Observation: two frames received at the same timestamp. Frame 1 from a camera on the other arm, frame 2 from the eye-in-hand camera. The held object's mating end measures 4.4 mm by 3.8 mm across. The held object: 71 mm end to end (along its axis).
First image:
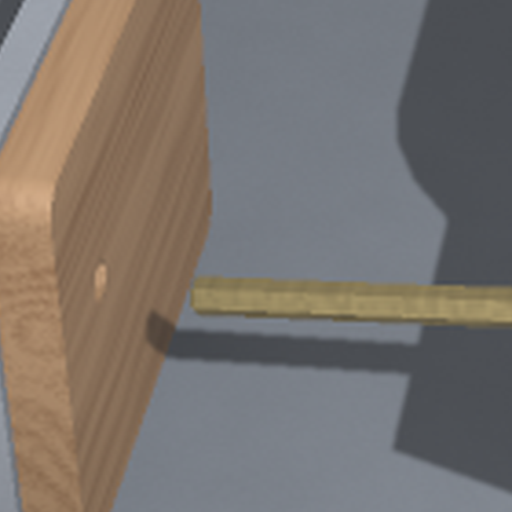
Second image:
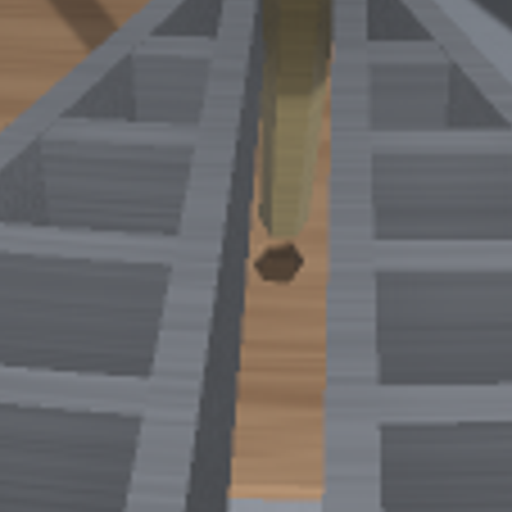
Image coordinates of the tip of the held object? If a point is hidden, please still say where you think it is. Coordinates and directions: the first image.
[195, 295]

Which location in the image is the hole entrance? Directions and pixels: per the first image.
[100, 280]

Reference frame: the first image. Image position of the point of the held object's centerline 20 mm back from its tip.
[370, 302]

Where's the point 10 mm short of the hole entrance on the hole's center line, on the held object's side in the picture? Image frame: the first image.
[188, 290]

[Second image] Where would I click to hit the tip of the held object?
[283, 219]

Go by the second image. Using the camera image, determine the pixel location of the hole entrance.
[277, 261]

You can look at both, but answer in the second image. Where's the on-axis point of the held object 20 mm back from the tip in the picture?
[288, 151]

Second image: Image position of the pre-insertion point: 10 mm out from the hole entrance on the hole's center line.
[274, 222]

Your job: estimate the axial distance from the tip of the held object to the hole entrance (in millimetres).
11

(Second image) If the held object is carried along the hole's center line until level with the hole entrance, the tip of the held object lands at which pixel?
[286, 261]

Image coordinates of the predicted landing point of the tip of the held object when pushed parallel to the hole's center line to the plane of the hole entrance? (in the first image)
[98, 284]

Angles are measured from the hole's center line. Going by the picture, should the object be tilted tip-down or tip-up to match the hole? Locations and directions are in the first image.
tip-up

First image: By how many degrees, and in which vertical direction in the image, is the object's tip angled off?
4° down

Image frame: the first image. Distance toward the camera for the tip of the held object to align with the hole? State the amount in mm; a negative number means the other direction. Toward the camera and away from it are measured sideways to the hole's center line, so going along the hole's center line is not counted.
-1

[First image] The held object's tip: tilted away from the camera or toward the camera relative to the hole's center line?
Away

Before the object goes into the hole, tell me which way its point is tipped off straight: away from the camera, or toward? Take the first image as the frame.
Away

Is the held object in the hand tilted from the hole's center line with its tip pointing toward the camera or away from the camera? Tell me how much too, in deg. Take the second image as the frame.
8° away
